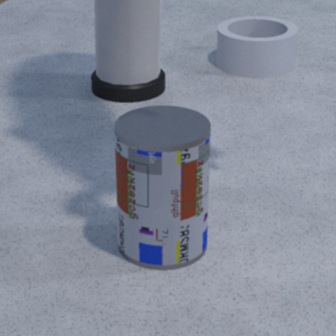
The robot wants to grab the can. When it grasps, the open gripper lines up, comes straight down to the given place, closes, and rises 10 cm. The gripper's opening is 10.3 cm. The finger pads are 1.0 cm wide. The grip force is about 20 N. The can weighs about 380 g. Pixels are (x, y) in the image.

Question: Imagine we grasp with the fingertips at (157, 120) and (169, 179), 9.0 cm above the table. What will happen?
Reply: It's held firmly, and lifts cleanly.
